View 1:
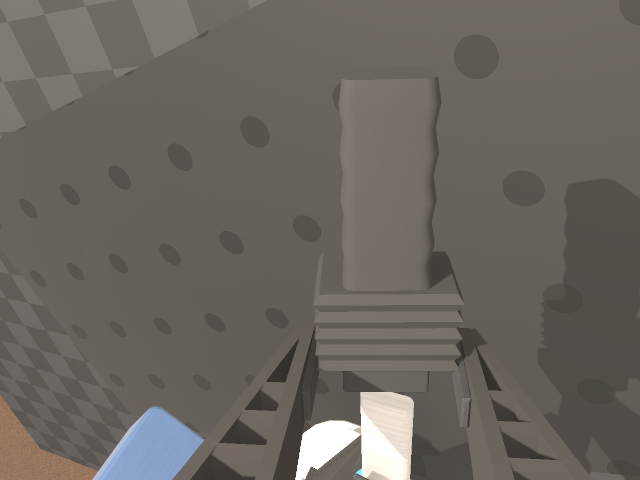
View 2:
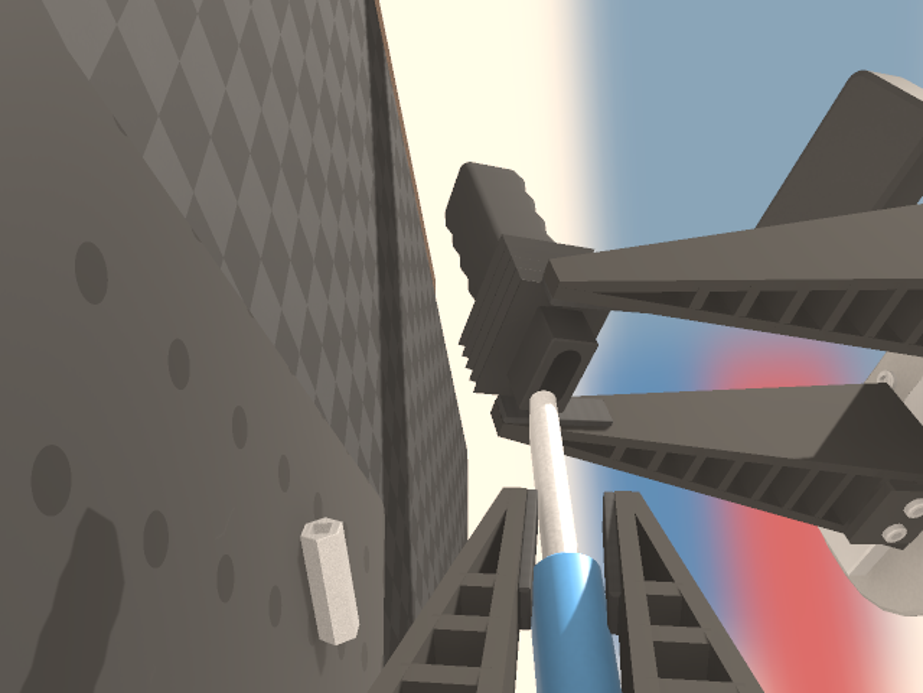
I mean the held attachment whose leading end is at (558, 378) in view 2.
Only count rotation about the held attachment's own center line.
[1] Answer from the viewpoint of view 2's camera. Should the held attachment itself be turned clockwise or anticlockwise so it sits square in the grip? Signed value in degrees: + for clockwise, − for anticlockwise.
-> -3

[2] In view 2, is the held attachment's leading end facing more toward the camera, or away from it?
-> Toward

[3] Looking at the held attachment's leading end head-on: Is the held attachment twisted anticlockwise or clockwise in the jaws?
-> Clockwise

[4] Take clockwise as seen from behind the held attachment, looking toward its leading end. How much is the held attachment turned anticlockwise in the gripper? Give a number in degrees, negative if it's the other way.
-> 3

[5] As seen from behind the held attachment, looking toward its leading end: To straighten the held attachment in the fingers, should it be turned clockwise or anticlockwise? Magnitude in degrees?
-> Clockwise, 3°
